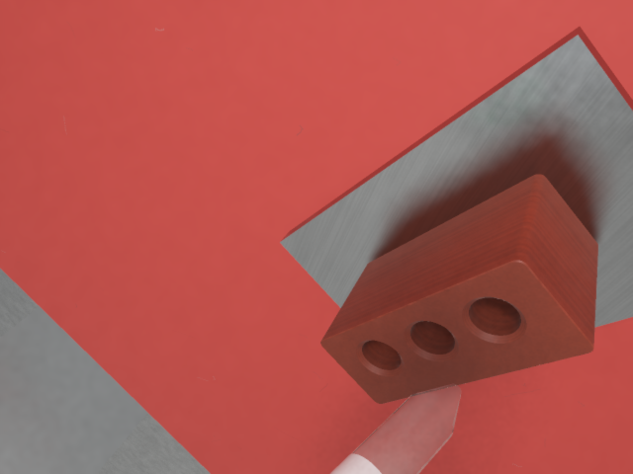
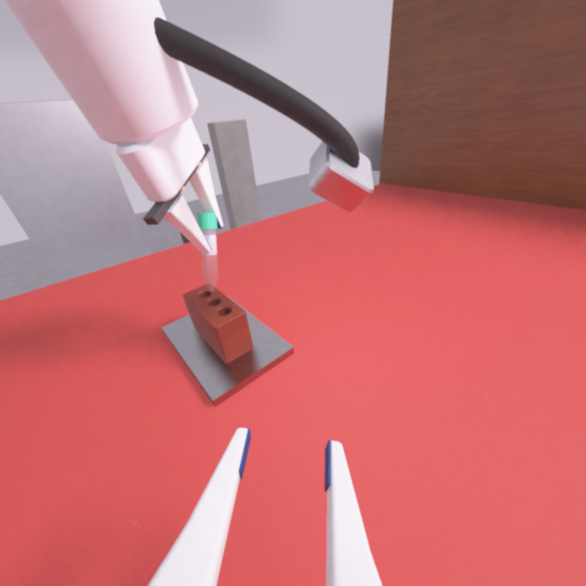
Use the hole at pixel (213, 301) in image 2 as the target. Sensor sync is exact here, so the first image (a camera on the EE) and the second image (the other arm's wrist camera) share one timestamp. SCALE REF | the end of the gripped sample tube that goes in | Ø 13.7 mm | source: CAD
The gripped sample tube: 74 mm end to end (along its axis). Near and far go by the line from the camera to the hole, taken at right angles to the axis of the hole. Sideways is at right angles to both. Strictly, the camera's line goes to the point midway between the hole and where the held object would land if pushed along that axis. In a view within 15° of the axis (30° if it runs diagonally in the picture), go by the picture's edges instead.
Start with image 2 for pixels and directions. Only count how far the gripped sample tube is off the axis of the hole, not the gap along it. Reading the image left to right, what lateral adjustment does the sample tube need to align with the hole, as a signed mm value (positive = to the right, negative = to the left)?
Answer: -1.1 mm

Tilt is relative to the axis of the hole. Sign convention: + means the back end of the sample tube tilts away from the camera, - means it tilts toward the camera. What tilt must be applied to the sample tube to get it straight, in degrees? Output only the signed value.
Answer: -16

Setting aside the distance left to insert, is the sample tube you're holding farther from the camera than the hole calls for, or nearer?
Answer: Nearer

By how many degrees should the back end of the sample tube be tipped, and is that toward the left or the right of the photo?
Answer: 12°, toward the left.

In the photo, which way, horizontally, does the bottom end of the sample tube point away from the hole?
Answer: Left

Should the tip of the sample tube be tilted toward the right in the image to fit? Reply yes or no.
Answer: yes
